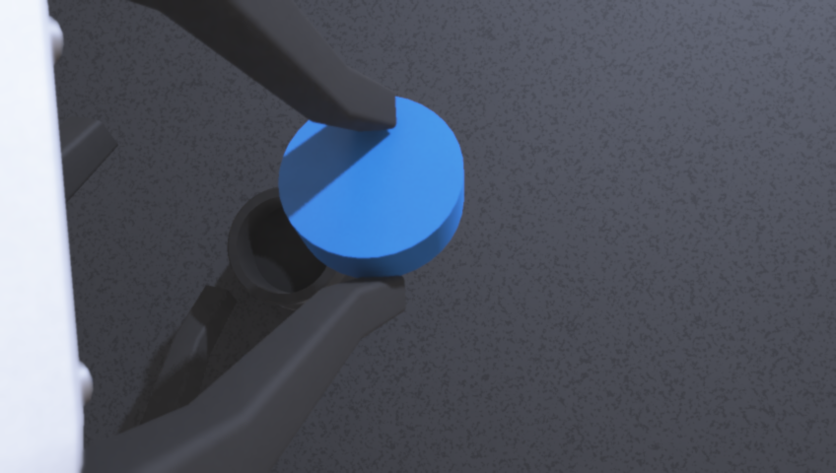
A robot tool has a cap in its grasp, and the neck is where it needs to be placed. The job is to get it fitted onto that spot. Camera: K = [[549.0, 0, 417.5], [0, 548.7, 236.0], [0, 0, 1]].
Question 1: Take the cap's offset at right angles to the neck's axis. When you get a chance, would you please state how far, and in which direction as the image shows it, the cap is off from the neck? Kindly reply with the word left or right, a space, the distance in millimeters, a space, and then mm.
right 40 mm
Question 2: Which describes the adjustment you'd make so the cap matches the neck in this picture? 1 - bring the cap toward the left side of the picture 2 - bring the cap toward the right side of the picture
1
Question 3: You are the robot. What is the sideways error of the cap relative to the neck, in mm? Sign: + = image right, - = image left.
+40 mm
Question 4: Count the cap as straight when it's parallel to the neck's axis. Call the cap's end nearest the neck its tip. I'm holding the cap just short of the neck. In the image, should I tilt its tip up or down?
Up
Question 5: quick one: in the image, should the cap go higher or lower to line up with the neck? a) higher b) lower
b
